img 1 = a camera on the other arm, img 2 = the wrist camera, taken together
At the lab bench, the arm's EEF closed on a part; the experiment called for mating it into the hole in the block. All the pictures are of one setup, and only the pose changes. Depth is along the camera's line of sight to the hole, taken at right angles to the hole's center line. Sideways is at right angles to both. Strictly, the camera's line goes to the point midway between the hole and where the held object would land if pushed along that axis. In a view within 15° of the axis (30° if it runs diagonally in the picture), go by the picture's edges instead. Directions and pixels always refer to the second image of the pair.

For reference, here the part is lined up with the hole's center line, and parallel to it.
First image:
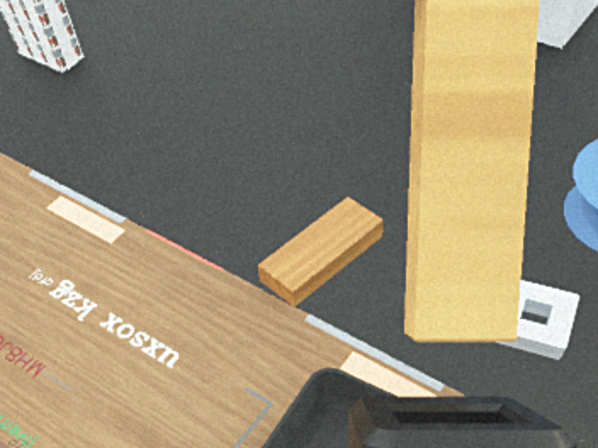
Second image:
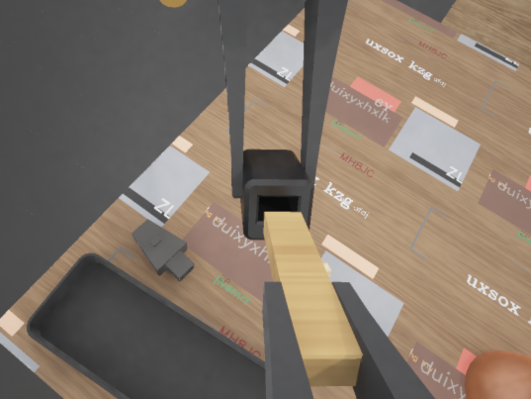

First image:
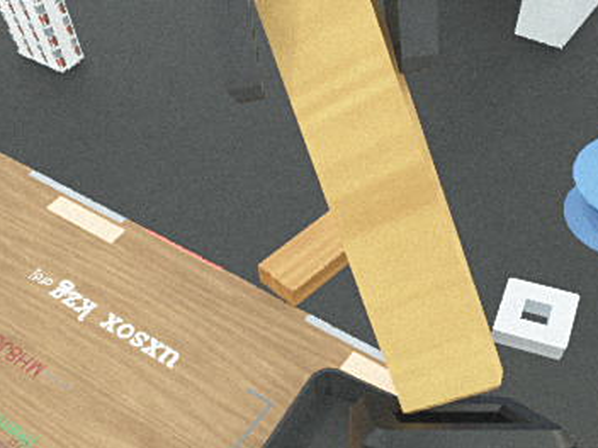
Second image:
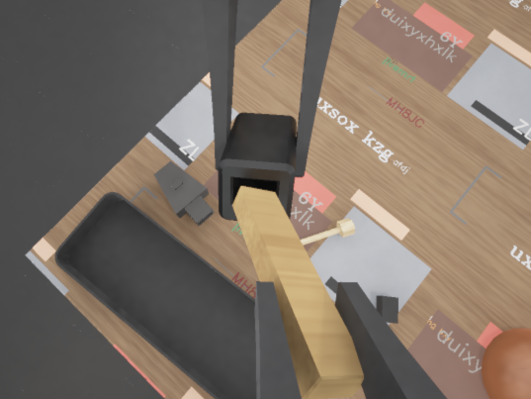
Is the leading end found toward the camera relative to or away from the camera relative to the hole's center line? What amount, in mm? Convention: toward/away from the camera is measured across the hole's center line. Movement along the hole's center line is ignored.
0.1 mm away

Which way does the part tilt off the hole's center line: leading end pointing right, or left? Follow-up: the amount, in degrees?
21 degrees left

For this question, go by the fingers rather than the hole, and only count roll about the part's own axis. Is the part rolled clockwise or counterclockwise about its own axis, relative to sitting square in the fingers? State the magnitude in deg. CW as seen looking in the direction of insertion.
19 degrees clockwise

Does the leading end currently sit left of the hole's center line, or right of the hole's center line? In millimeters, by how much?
0.0 mm

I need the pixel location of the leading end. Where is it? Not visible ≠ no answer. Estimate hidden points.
(253,198)

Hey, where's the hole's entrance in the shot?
(254,193)

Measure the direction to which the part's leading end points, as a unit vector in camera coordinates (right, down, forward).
[-0.23, -0.59, 0.77]

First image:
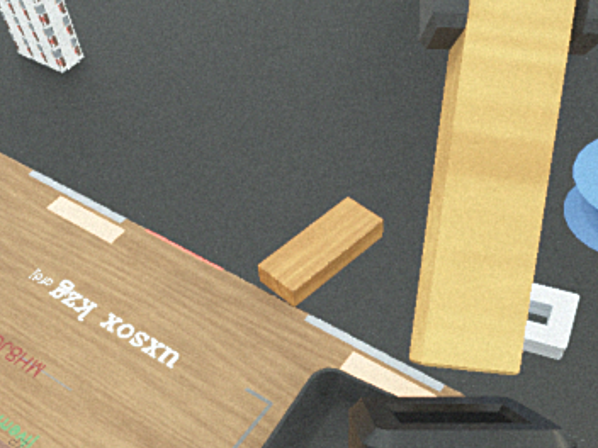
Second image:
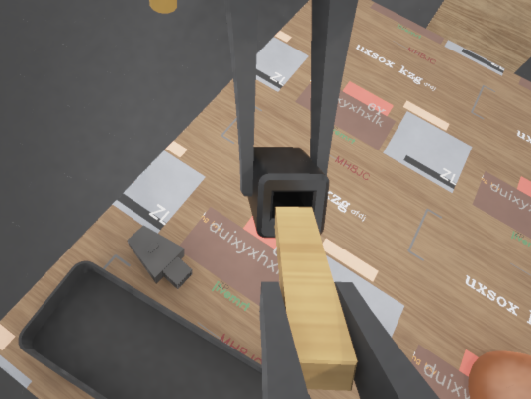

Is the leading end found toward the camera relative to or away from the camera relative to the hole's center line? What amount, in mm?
1.1 mm away

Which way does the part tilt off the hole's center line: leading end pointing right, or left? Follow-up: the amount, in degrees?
8 degrees right

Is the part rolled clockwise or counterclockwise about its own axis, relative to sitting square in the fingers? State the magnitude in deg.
2 degrees counterclockwise

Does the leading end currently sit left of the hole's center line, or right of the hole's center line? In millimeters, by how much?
2.1 mm left

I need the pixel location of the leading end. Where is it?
(293,216)

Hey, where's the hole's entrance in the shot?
(293,206)

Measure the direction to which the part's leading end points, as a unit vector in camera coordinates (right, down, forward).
[0.05, -0.44, 0.90]

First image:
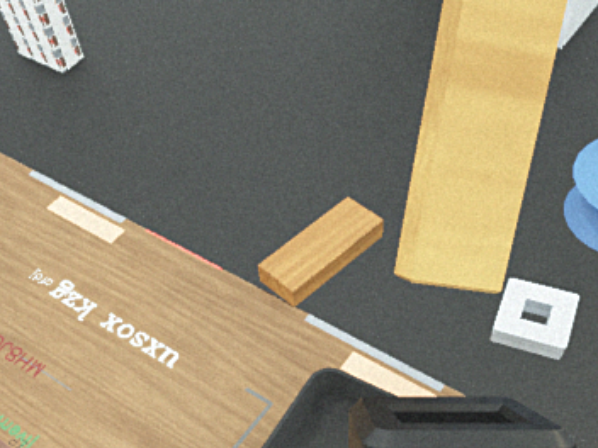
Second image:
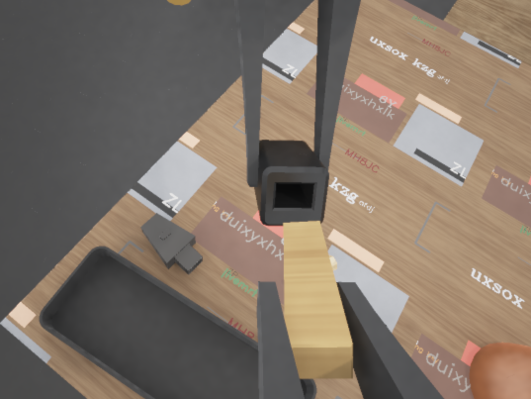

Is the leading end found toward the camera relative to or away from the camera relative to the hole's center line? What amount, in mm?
7.5 mm away

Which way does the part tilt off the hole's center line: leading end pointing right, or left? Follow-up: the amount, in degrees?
5 degrees right

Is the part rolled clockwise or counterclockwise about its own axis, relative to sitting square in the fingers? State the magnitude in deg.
7 degrees counterclockwise

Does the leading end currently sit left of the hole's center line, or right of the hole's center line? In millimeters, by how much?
2.9 mm left

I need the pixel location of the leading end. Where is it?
(301,232)

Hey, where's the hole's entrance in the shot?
(294,196)

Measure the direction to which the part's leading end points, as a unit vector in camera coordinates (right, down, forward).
[0.11, -0.31, 0.95]

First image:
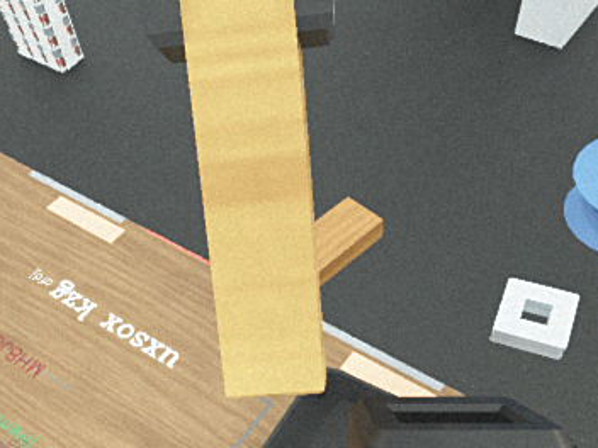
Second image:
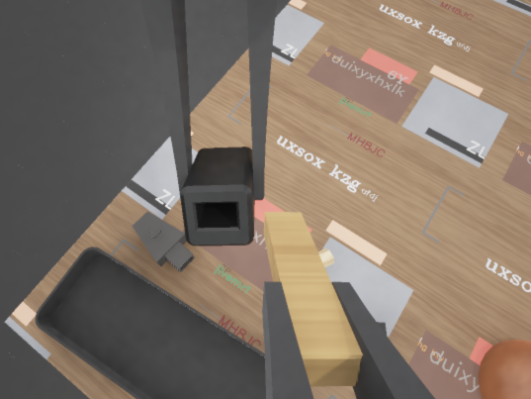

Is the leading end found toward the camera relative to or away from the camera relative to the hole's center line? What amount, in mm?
1.3 mm toward

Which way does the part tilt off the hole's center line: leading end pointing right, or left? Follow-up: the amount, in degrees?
5 degrees left

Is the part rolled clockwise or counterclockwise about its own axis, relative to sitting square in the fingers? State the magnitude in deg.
0 degrees

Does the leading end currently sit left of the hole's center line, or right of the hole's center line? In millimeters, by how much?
28.5 mm right

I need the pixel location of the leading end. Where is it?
(281,221)

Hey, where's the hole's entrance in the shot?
(216,216)

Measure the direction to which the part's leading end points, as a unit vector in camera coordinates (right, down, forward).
[-0.03, -0.39, 0.92]

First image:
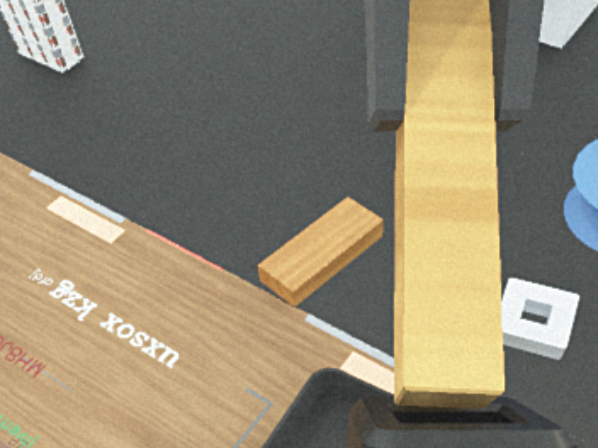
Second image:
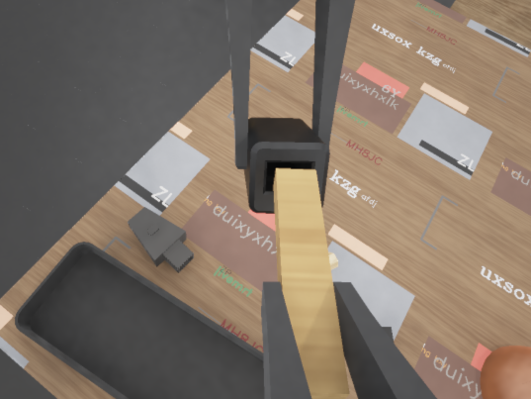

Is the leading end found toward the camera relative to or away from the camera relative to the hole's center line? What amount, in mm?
0.4 mm toward

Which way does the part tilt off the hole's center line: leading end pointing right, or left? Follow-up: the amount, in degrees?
14 degrees right

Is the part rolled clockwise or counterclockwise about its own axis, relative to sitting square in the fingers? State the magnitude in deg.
1 degree counterclockwise

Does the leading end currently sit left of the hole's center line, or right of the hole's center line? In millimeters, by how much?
2.0 mm right

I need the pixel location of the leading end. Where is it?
(294,177)

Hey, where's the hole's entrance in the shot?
(288,178)

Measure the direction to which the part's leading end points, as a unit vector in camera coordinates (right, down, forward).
[0.03, -0.76, 0.65]
